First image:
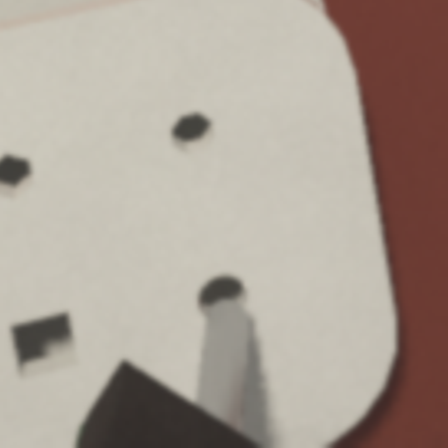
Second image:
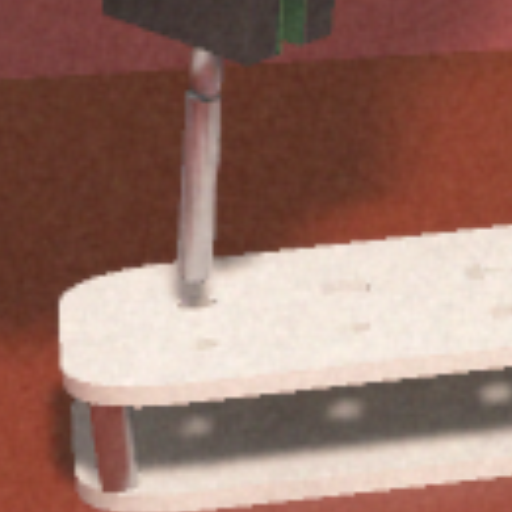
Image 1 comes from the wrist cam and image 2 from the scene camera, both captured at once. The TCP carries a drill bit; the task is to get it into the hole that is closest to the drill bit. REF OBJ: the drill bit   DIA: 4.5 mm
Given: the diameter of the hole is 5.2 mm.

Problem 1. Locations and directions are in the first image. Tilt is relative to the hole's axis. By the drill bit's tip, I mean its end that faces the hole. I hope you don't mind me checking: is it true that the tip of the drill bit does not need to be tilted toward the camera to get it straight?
No
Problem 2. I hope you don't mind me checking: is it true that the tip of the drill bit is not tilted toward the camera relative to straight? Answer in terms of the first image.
Yes
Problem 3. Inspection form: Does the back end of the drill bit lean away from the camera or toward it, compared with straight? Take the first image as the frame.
The back end leans 8° toward the camera.
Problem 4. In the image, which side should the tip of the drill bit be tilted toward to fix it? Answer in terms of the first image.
Left
